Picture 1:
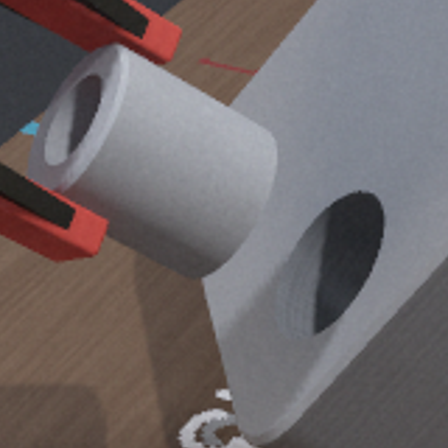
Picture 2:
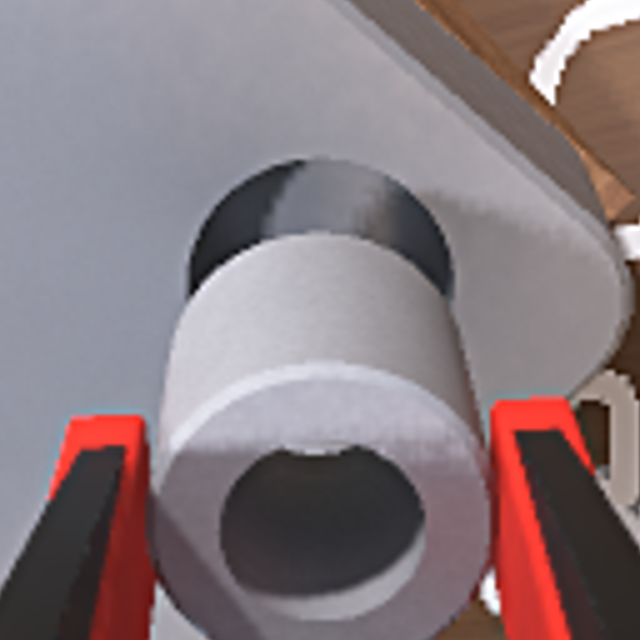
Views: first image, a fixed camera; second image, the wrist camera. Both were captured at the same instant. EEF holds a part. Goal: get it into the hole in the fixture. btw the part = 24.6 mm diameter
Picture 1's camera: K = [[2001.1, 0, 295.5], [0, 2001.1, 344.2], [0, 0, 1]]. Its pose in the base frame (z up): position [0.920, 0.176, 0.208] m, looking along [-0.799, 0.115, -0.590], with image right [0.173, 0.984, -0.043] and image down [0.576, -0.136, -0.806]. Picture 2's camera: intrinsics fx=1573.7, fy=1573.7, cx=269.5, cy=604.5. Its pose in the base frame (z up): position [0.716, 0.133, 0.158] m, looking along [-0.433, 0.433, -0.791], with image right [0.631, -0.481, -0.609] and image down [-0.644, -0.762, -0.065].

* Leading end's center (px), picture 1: [224, 202]
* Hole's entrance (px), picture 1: [328, 264]
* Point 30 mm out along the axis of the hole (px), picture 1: [170, 169]
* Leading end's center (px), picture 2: [316, 377]
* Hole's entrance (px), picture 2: [320, 292]
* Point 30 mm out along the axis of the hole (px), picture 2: [312, 430]
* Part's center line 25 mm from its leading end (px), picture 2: [321, 522]
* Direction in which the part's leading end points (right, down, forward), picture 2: [0.01, -0.53, 0.85]
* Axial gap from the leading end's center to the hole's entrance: 20 mm
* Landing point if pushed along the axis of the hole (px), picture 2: [321, 290]
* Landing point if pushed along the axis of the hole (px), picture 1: [328, 265]
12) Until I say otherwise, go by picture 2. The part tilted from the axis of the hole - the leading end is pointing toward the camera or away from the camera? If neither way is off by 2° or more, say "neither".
neither
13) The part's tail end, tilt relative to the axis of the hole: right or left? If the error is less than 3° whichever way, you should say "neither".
neither
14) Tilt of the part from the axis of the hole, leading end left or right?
Left
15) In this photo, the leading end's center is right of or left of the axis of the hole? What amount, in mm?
0 mm
